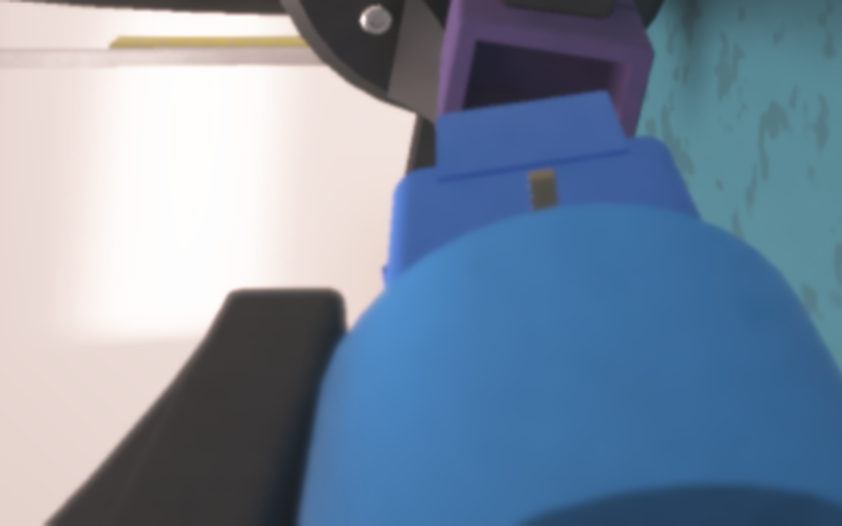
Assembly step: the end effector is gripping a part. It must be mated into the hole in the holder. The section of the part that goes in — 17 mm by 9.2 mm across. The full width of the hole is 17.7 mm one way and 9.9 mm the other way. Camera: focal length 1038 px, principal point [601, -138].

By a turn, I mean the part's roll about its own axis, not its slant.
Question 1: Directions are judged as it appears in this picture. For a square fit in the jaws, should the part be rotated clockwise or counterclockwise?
clockwise
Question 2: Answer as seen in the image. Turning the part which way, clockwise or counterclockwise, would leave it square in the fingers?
clockwise
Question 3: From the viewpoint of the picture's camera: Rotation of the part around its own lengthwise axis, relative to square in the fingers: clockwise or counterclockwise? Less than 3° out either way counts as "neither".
counterclockwise
